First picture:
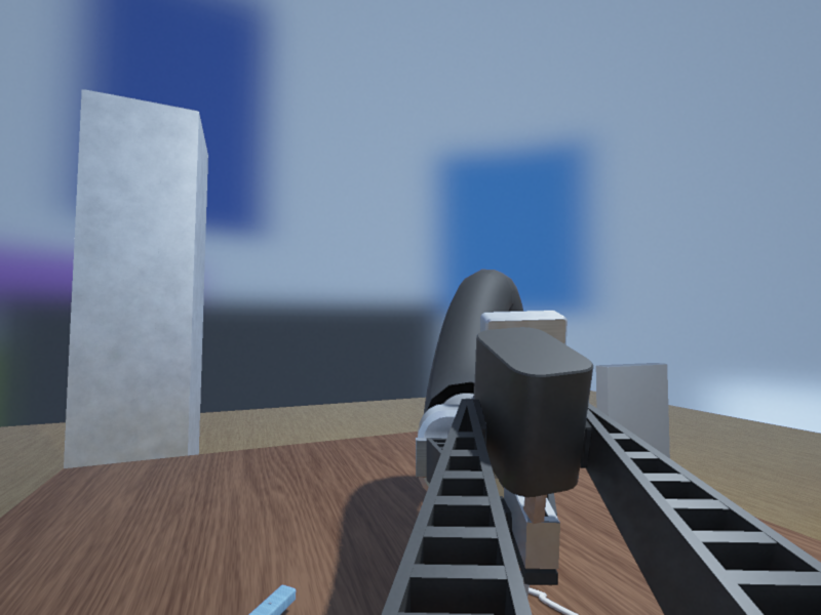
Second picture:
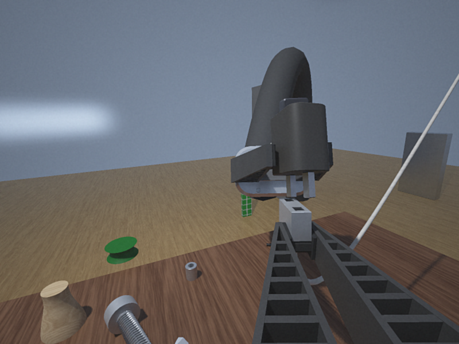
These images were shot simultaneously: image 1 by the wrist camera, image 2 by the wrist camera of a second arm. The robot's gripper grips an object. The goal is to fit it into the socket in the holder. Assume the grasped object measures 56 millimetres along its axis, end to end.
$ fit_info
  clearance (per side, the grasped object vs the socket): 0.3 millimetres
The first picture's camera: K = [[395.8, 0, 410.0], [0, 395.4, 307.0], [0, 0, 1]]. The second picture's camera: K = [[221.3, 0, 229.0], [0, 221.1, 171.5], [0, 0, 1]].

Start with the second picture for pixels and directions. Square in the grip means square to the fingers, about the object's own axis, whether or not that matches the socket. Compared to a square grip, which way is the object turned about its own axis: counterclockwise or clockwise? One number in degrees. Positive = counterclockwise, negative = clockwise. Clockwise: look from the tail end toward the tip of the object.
15
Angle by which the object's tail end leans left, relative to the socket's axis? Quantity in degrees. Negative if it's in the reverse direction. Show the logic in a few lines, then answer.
Tip at [299, 197]
50 mm back along its center line: [296, 122]
If it were straight, that would be at [299, 119]
The difference has a component of 3.8 px left
At about 1.62 px/mm, that's 3.8 / 1.62 = 2.3 mm
Its tail end leans asin(2.3 / 50) = 3° that way, so its tip points right
=> 3
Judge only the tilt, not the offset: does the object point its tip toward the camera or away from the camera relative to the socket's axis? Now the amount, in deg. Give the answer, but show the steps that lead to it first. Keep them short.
If it were straight, the object would be seen about 78° from end-on
It's seen about 88° from end-on
Its tail end leans 88 - 78 = 10° away from the camera, so its tip points toward the camera
=> 10° toward
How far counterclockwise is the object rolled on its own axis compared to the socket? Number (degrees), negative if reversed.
15
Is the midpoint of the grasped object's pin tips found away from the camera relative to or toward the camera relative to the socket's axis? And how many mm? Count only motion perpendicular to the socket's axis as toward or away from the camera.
7.1 mm away
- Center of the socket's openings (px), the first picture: [529, 491]
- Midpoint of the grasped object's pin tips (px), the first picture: [517, 493]
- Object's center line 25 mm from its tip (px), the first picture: [522, 432]
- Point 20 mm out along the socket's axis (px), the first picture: [530, 439]
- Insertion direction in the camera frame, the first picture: [0.00, 1.00, 0.10]
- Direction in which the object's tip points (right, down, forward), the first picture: [0.01, 0.96, 0.29]
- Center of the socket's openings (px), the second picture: [293, 204]
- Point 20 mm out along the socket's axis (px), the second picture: [293, 172]
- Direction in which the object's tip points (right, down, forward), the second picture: [0.02, 1.00, -0.09]
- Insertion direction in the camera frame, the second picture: [0.03, 0.99, 0.10]
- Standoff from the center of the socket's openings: 2.7 mm
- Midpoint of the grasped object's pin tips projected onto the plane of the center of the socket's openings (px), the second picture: [299, 201]
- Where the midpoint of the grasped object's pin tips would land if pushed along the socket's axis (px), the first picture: [517, 500]
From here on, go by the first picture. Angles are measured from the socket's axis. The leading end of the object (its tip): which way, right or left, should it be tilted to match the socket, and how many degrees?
Right, 3°
